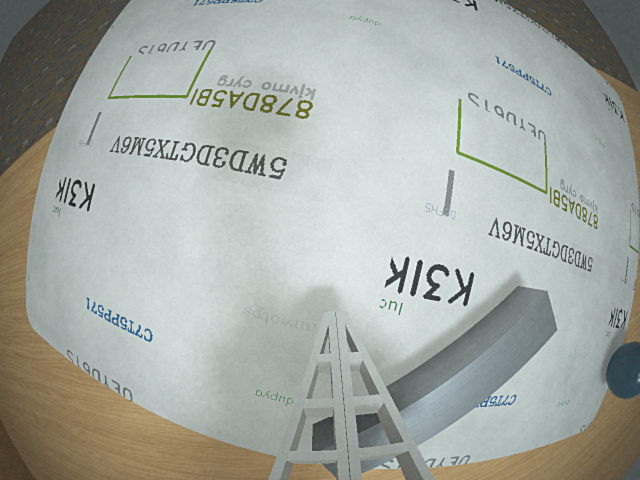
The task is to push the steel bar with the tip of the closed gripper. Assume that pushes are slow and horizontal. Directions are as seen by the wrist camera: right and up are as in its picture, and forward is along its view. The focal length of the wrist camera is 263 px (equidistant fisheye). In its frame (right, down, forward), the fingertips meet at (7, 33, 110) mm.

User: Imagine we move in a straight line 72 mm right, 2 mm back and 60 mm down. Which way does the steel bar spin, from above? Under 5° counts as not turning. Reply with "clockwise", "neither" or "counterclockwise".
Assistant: counterclockwise

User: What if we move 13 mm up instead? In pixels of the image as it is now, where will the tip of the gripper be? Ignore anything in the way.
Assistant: (335, 286)

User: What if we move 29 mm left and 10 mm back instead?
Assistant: (263, 322)

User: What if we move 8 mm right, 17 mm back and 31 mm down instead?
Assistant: (355, 396)

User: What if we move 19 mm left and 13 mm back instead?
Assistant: (287, 325)

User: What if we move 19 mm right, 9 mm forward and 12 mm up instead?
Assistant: (375, 284)
